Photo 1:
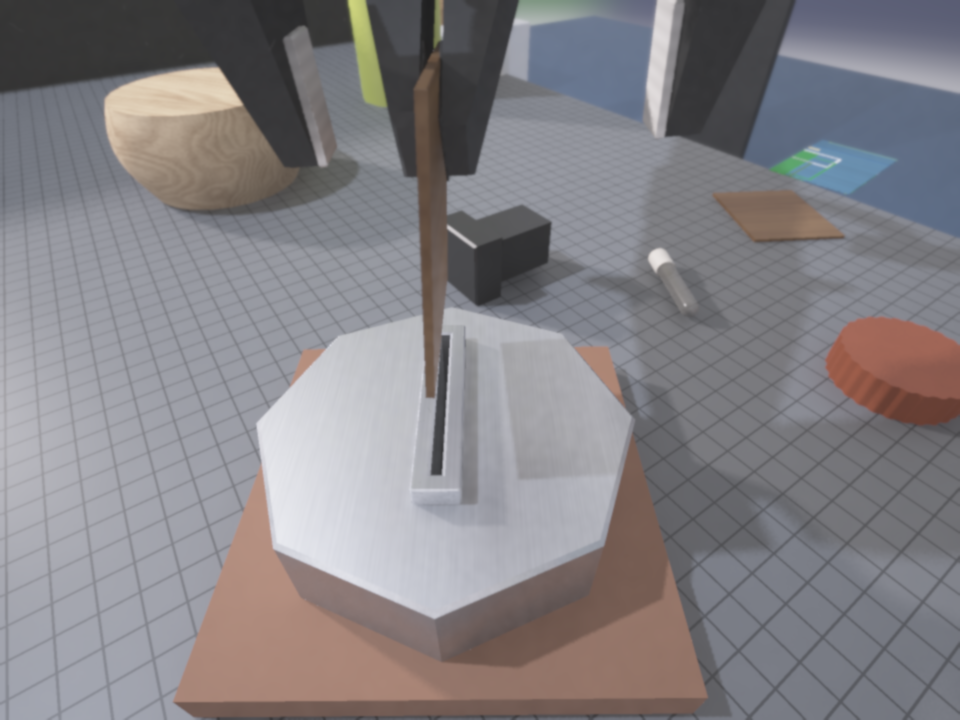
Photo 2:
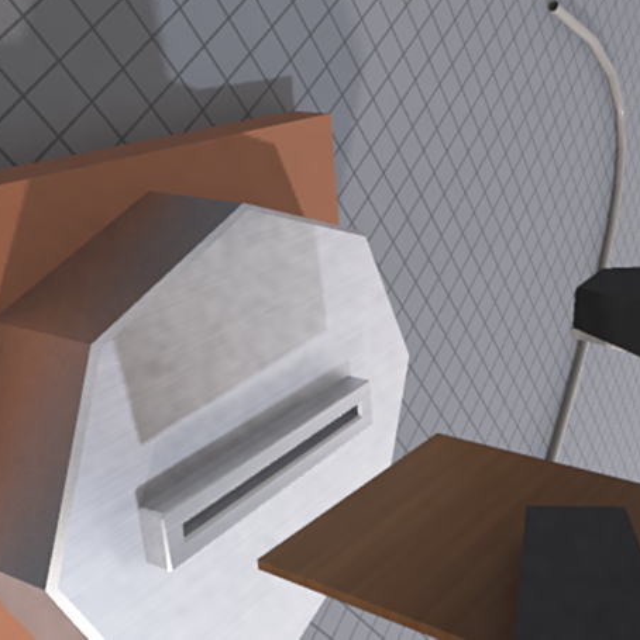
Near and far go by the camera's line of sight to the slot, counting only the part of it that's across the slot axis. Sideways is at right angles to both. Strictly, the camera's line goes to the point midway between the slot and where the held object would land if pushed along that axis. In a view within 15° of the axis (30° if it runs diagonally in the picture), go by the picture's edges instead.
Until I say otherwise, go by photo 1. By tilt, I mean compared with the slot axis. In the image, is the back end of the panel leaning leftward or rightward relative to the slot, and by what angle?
Rightward, 3°
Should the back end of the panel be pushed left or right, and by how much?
Left, 3°
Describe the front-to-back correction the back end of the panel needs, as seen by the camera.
Leaning toward the camera
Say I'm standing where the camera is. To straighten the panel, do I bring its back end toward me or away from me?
Toward
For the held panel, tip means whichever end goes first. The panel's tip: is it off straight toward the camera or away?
Toward, by 4°.
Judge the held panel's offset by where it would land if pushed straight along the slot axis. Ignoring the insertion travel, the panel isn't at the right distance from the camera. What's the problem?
It's too far from the camera.
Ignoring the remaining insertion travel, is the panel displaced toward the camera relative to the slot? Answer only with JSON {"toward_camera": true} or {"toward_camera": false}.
{"toward_camera": false}
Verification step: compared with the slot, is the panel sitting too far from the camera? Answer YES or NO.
YES
